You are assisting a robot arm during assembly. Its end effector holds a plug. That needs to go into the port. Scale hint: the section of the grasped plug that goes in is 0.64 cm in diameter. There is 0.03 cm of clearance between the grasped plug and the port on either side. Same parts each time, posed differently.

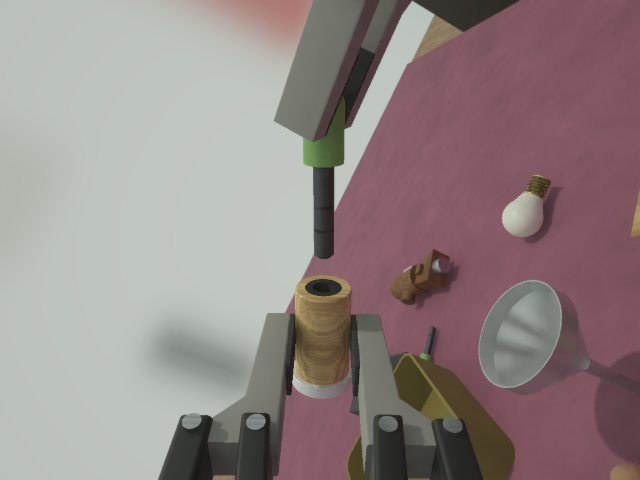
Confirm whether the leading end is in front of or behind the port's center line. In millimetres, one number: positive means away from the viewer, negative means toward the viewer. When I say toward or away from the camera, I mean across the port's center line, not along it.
3.4
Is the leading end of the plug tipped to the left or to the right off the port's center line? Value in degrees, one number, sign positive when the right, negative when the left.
1
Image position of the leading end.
x=323, y=256
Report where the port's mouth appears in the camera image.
x=323, y=287

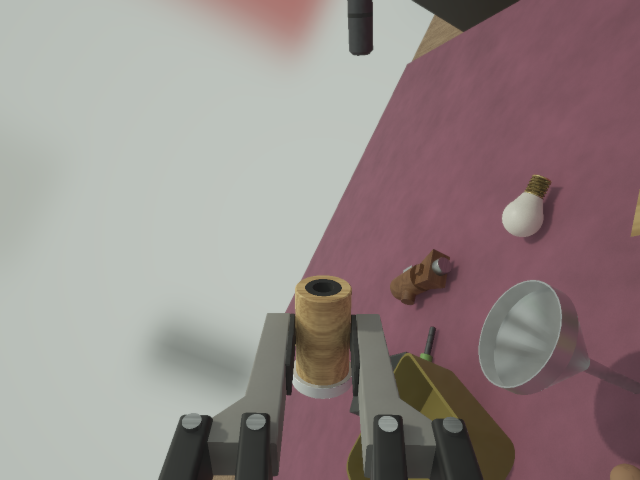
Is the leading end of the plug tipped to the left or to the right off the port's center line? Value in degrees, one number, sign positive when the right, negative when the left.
4
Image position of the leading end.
x=361, y=54
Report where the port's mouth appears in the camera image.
x=323, y=287

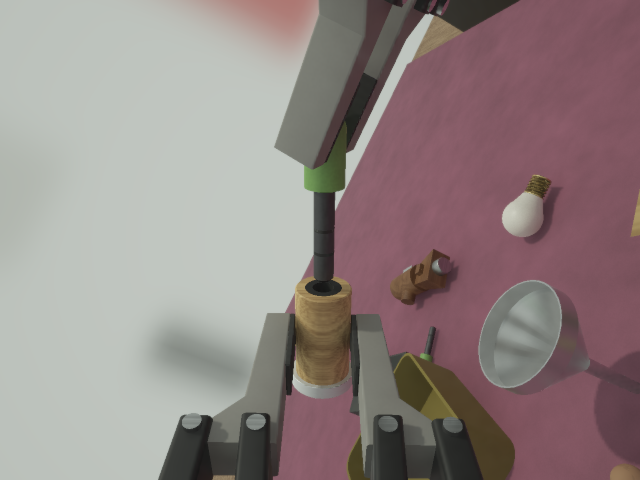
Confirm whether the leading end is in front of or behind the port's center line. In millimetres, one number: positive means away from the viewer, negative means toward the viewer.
0.0
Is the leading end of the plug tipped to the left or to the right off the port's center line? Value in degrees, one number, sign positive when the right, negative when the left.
0
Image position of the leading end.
x=323, y=279
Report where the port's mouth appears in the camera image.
x=323, y=287

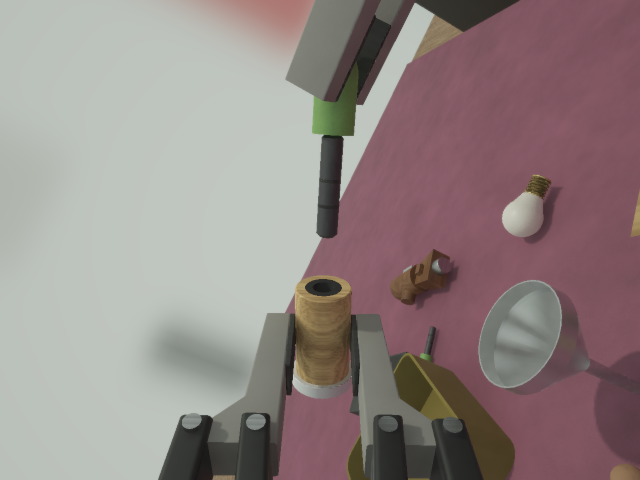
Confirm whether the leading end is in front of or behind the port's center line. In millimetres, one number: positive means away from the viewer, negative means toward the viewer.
-1.4
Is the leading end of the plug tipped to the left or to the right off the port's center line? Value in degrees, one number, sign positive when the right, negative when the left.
-3
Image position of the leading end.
x=326, y=236
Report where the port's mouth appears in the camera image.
x=323, y=287

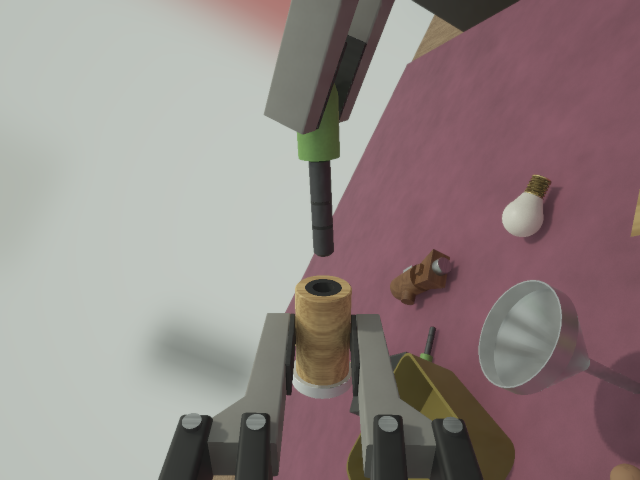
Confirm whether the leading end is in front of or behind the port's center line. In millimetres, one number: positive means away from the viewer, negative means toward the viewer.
-0.1
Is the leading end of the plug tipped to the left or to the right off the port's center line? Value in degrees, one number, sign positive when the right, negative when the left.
3
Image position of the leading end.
x=323, y=254
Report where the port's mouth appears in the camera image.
x=323, y=287

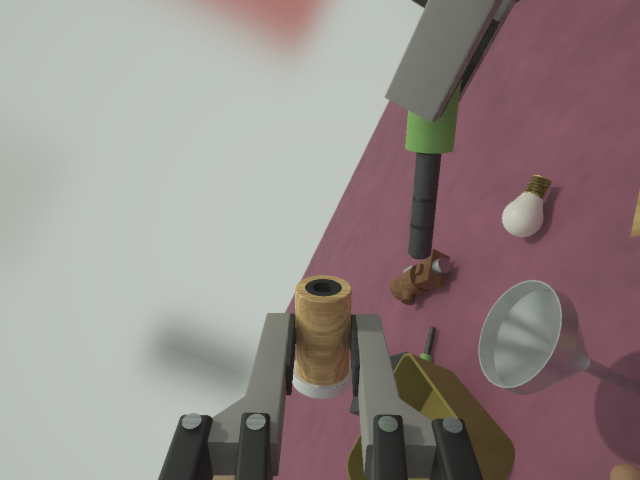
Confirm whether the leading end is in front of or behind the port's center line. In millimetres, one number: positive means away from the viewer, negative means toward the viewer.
-10.1
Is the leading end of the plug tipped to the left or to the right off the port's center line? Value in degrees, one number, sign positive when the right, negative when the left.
0
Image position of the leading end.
x=419, y=256
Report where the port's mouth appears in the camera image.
x=323, y=287

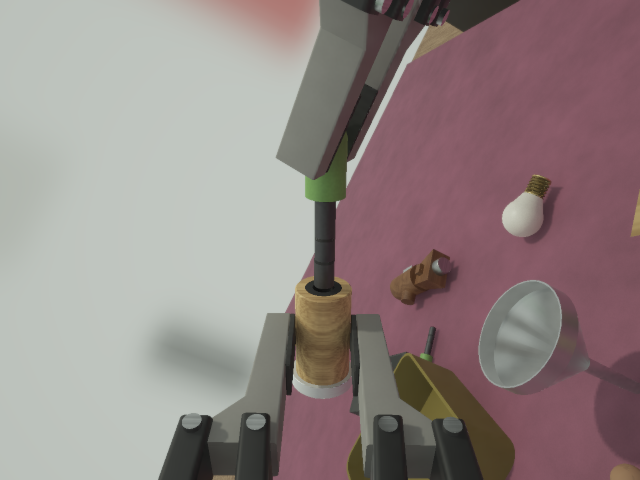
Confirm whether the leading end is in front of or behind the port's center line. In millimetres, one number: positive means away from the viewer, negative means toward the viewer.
-0.1
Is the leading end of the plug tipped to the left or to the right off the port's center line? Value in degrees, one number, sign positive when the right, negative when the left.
0
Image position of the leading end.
x=324, y=287
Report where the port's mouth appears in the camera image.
x=323, y=287

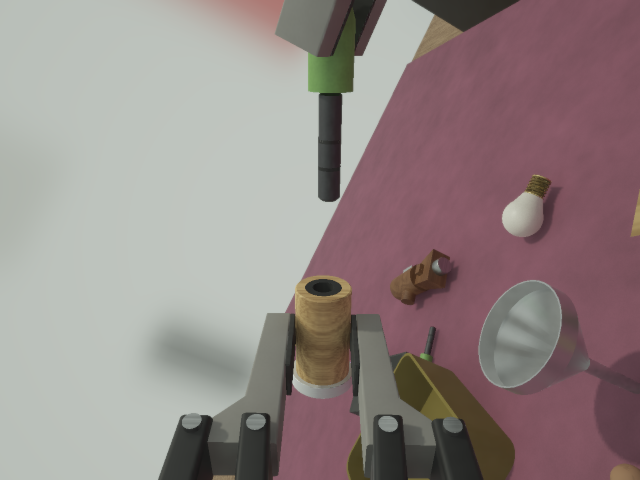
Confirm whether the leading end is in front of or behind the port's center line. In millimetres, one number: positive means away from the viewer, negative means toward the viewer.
-2.9
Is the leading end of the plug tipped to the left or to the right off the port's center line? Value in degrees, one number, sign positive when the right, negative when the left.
0
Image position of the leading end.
x=328, y=199
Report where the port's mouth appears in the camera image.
x=323, y=287
